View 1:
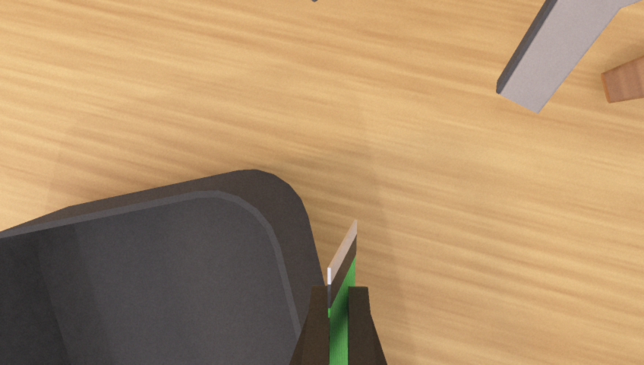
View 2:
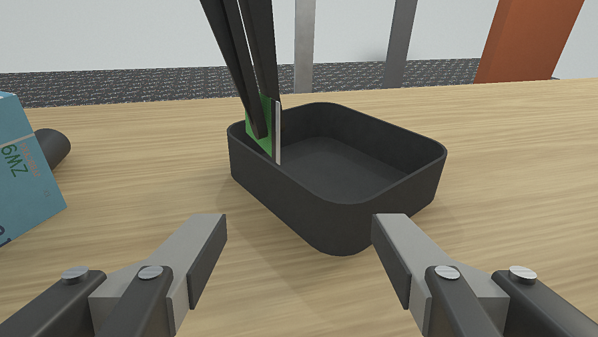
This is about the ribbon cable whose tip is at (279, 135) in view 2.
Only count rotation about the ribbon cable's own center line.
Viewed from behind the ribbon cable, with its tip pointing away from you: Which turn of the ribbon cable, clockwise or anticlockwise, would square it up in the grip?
clockwise
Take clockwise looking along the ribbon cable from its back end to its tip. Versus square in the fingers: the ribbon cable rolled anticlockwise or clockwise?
anticlockwise
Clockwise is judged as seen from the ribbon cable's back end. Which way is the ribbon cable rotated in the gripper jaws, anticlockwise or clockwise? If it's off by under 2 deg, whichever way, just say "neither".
anticlockwise
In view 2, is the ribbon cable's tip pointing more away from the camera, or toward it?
toward
